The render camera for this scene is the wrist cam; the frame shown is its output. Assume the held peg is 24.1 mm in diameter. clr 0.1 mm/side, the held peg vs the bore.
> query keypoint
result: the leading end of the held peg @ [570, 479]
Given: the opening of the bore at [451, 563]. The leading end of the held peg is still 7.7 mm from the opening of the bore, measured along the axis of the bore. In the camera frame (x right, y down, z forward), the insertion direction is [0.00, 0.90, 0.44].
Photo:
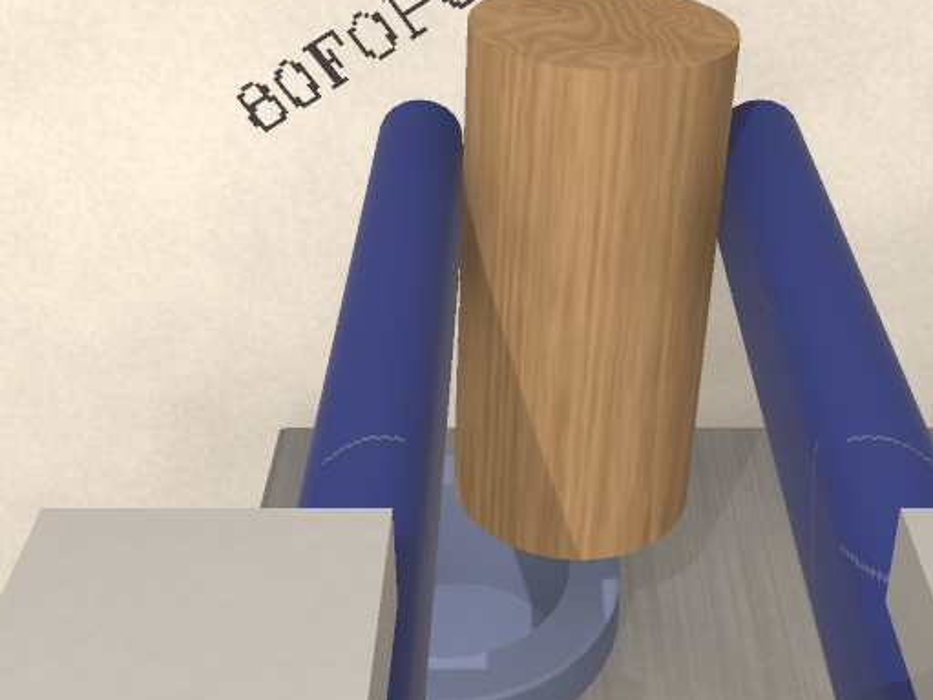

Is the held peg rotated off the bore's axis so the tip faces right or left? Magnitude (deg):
Left, 3°
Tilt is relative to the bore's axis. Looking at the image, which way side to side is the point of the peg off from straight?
Left
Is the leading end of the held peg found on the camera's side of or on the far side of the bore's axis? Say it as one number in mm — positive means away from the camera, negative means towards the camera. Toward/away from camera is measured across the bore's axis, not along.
3.8
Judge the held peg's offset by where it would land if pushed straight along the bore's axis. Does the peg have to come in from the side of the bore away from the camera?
Yes
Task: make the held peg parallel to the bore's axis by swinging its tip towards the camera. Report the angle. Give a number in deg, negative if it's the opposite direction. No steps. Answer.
-3
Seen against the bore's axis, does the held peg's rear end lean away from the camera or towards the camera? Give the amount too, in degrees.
Away, 3°
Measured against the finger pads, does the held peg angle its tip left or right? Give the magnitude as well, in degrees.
Left, 3°
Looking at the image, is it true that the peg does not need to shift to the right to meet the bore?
Yes
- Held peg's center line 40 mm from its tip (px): [596, 122]
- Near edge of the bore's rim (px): [447, 657]
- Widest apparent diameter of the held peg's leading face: 233 px
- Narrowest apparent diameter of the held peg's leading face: 148 px
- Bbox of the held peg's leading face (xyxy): [454, 410, 687, 559]
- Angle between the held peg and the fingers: 93°
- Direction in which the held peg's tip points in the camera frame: [-0.05, 0.92, 0.39]
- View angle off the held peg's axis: 52°
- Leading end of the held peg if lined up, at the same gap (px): [450, 505]
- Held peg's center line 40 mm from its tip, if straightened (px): [577, 131]
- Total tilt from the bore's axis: 4°
